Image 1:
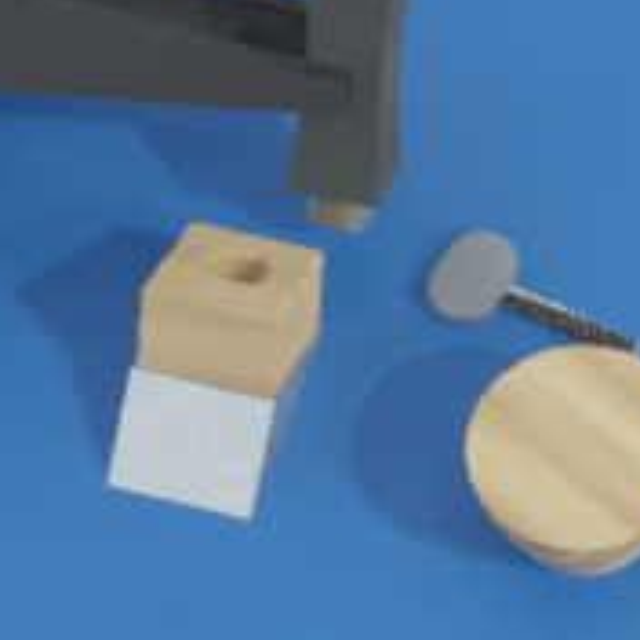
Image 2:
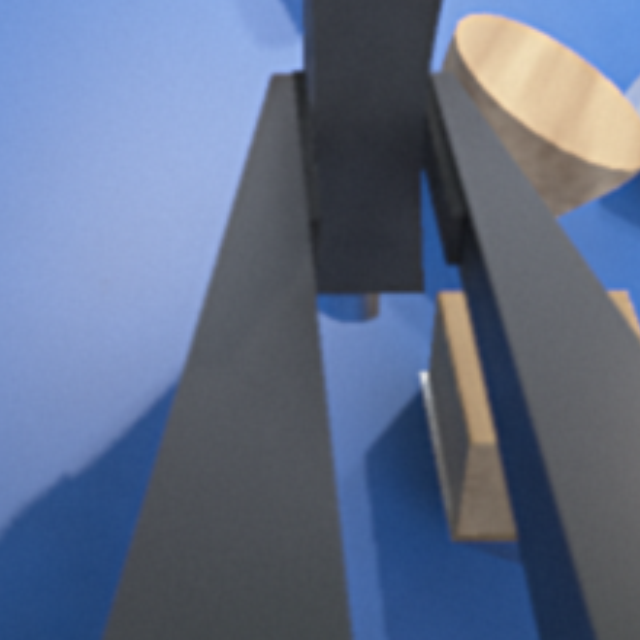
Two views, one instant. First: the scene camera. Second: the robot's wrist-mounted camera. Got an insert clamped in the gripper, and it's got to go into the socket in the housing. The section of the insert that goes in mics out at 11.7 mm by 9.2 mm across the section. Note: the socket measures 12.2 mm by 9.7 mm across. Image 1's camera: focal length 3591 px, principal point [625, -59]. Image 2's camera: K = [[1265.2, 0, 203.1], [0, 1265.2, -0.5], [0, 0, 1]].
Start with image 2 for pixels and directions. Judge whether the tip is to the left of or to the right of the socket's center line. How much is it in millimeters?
left, 27.4 mm

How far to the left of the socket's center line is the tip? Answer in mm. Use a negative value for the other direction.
27.4

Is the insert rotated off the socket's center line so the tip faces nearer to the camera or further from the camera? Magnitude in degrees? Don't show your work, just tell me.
0°

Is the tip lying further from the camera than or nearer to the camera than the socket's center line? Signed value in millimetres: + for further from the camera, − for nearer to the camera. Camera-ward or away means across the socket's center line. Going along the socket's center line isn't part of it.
6.1

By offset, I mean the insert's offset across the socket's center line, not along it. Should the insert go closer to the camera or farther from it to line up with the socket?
Closer
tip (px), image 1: [340, 219]
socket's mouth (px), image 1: [234, 268]
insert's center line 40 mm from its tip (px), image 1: [356, 33]
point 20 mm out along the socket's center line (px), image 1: [240, 174]
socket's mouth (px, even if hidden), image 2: [553, 361]
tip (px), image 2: [349, 294]
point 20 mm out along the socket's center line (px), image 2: [573, 244]
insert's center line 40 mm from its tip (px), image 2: [363, 52]
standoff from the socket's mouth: 0.2 mm
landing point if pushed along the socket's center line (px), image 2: [349, 294]
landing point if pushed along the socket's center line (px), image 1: [340, 220]
